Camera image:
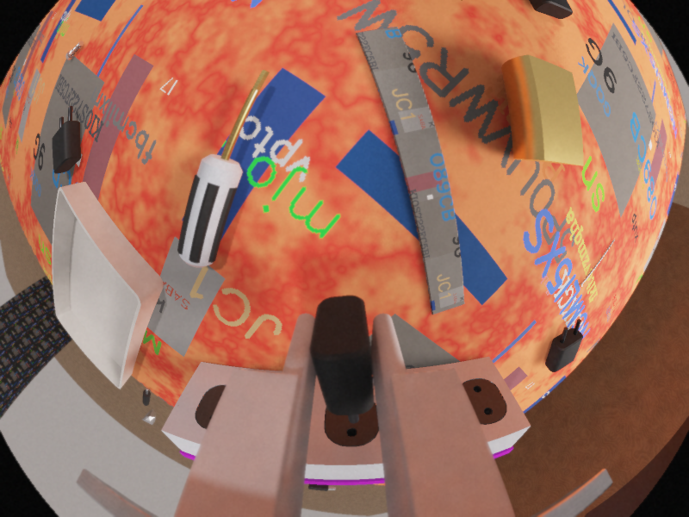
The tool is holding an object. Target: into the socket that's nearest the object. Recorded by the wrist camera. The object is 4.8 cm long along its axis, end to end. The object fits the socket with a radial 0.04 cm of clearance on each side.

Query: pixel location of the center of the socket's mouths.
(351,418)

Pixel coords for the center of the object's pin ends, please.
(353,402)

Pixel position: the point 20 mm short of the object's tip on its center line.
(348,375)

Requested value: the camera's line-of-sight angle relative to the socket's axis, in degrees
31

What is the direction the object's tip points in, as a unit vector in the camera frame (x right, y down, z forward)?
[0.12, 0.93, 0.35]

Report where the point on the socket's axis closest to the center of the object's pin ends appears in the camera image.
(351,388)

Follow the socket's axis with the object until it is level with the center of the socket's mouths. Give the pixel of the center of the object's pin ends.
(353,430)

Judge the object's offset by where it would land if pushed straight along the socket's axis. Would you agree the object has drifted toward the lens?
Yes

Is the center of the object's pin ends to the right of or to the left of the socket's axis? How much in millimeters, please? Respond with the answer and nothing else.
1.1 mm right

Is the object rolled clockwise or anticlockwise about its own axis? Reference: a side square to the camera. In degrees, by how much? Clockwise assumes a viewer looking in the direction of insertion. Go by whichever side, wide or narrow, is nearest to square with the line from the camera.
6° clockwise

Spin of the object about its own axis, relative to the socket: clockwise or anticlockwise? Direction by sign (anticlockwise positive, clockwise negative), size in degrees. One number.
0

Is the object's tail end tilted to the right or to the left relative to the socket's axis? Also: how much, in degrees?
5° left

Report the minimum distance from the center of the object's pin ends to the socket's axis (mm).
8.6
